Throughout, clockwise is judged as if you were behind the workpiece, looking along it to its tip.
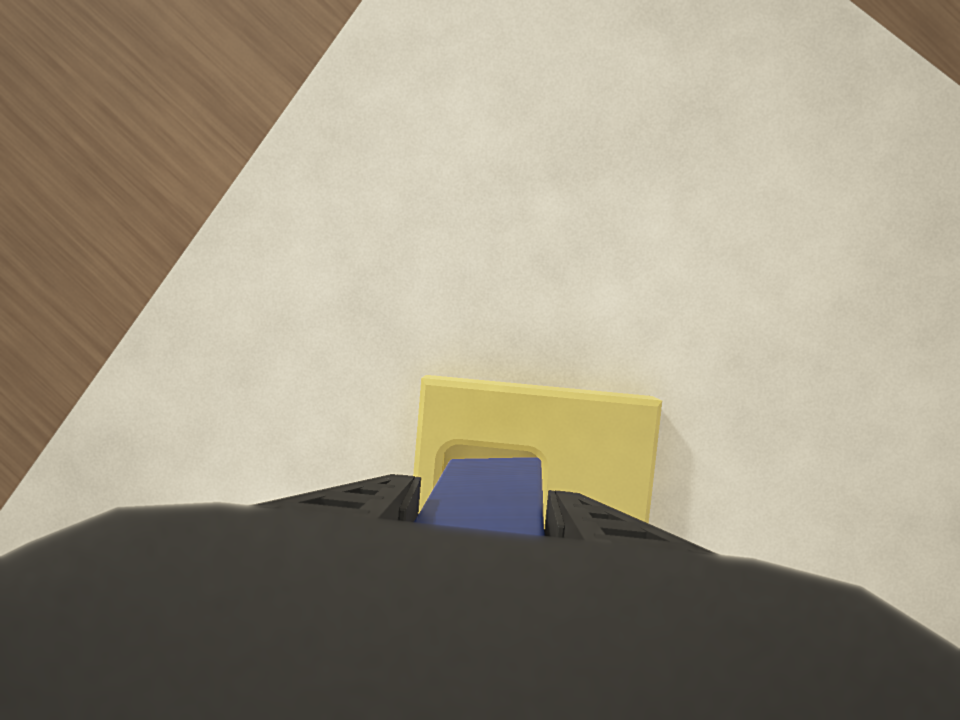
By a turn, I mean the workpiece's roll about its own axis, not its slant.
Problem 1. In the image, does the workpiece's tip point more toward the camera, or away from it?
away
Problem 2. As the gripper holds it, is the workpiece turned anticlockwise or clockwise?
anticlockwise
